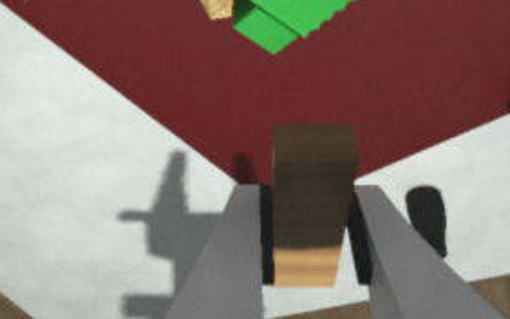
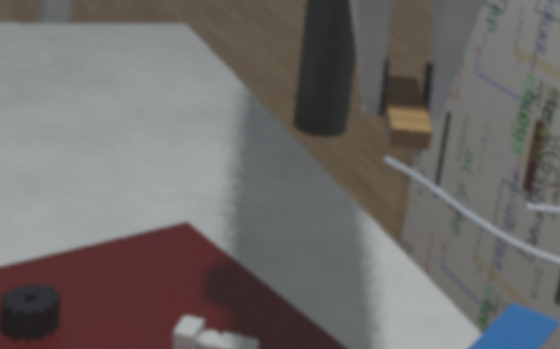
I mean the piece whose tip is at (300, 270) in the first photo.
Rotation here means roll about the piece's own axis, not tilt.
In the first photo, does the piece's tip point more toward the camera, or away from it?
away
